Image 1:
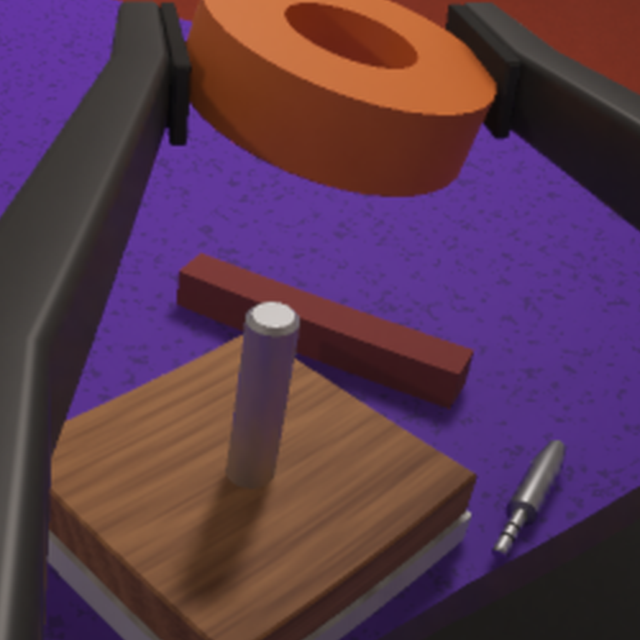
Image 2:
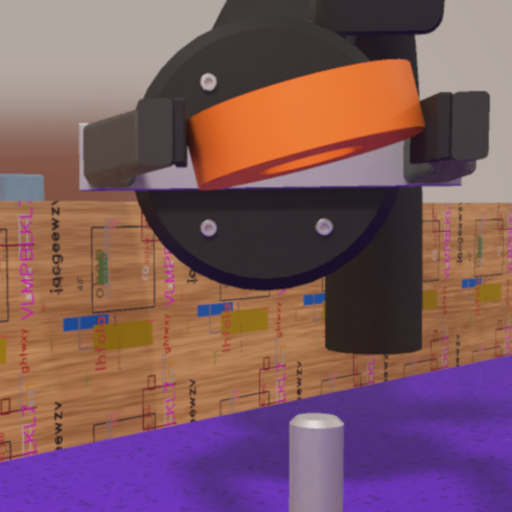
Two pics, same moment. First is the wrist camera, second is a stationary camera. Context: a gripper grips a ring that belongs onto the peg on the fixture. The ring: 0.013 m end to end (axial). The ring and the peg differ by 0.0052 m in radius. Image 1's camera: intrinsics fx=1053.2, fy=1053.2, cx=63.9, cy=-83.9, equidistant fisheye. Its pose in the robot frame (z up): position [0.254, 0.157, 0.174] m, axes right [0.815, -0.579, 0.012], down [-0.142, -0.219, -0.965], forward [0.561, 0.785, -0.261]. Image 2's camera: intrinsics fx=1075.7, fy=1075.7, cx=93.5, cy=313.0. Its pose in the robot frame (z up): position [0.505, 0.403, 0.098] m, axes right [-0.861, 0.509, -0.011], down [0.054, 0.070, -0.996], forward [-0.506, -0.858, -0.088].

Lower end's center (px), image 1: (321, 112)
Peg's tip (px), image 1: (273, 314)
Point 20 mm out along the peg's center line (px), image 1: (285, 219)
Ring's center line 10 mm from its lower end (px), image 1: (345, 51)
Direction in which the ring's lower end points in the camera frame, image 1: [-0.25, 0.92, 0.30]
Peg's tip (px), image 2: (316, 416)
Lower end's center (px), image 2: (309, 160)
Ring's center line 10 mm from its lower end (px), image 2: (297, 110)
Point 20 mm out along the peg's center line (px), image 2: (317, 307)
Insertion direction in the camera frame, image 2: [0.01, 1.00, 0.09]
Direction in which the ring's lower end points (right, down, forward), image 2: [0.24, 0.97, 0.01]
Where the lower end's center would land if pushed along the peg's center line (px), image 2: (308, 403)
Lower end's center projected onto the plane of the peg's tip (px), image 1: (287, 366)

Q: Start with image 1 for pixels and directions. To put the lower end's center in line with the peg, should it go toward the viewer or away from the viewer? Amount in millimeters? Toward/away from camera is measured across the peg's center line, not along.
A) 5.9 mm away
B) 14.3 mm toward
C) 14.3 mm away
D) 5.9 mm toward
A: C

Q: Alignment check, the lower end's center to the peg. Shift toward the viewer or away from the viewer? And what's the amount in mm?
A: Away, 14.3 mm

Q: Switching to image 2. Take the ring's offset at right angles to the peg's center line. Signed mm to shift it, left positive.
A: -1.6 mm

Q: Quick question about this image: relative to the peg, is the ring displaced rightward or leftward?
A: It's displaced leftward.
